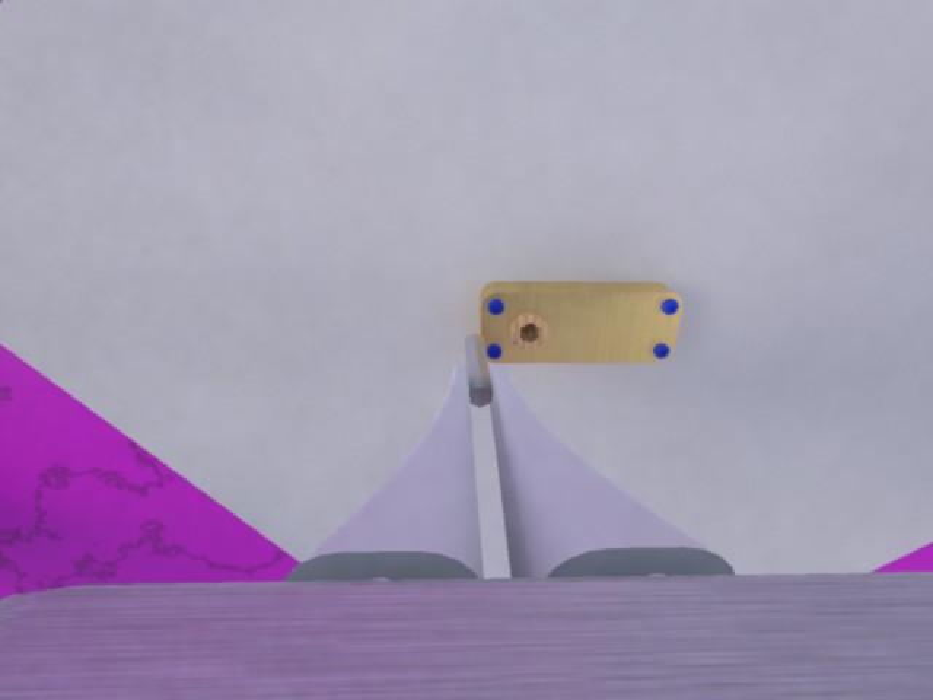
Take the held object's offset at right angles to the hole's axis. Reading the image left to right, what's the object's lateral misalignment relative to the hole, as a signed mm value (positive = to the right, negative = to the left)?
-21.3 mm
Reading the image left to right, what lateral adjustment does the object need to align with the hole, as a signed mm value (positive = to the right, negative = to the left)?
+21.3 mm
